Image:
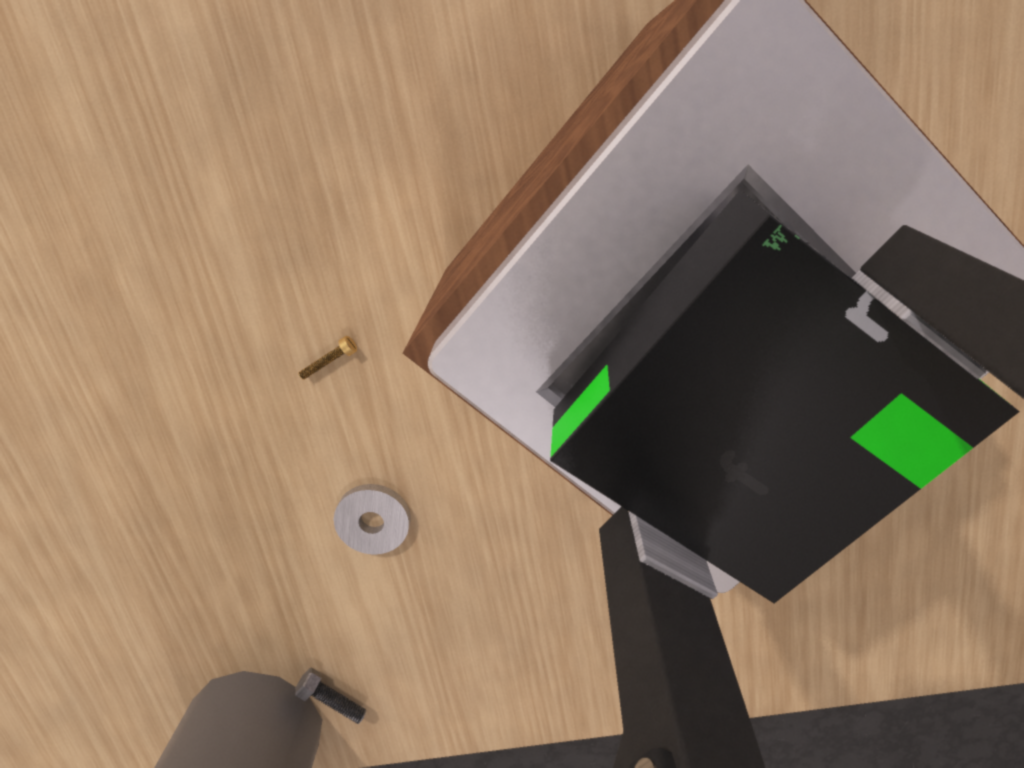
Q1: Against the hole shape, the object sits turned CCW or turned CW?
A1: CCW

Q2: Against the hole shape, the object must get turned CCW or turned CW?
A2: CW

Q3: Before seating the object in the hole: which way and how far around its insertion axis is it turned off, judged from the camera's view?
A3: counterclockwise 6°

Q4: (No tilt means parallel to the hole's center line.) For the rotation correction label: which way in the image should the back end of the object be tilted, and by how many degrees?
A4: Right, 5°

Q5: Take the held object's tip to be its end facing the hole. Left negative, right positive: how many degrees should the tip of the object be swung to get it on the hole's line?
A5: -5°

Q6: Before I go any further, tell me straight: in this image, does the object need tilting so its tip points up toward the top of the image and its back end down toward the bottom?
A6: No
